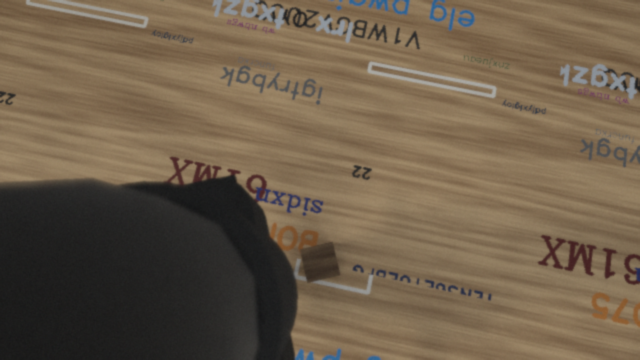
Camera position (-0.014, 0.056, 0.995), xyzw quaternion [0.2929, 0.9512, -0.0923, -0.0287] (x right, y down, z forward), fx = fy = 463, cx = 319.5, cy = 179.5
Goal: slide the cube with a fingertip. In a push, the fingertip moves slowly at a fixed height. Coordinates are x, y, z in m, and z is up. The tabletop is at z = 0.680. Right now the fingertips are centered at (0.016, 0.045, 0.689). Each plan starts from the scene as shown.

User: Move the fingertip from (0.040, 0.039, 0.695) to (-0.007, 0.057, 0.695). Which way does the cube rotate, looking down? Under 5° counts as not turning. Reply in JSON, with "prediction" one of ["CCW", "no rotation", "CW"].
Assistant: {"prediction": "CCW"}

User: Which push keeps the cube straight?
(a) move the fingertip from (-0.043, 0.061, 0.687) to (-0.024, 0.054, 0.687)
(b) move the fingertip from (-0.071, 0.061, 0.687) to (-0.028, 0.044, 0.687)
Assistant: (a)

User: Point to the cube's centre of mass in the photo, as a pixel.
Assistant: (320, 262)

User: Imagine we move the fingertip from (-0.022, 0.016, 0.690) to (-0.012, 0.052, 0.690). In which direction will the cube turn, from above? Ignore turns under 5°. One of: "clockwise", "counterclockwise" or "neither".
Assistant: counterclockwise
